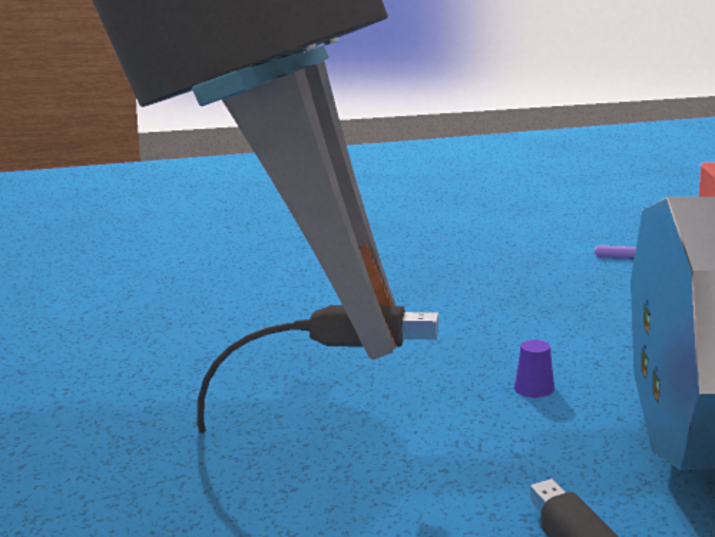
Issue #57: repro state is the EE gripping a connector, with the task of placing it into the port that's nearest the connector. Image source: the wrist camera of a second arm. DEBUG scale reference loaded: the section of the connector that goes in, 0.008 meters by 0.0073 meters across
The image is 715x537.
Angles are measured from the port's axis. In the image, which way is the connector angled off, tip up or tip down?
Tip down
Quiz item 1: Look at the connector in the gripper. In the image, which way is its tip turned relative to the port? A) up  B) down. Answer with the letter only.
B
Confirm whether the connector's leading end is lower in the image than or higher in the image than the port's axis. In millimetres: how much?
lower, 0.6 mm
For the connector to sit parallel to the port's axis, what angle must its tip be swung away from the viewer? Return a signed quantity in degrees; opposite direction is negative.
5
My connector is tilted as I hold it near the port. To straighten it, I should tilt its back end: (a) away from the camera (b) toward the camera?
b
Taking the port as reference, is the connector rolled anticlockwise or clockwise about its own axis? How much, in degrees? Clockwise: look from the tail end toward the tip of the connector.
Unclear from this view: probably between 20° clockwise and 9° anticlockwise. A closer look or another angle would help.
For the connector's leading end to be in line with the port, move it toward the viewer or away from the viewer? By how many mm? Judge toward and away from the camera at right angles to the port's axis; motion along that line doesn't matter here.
Hard to tell from this view: somewhere between 6.0 mm toward and 4.0 mm away. A closer look or another angle would help.
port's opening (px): (646, 319)
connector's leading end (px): (437, 326)
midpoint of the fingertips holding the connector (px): (387, 342)
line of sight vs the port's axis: 77°
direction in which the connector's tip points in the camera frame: [1.00, 0.02, 0.05]
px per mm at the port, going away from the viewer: 0.6
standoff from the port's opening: 75.0 mm
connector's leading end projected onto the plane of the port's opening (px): (646, 321)
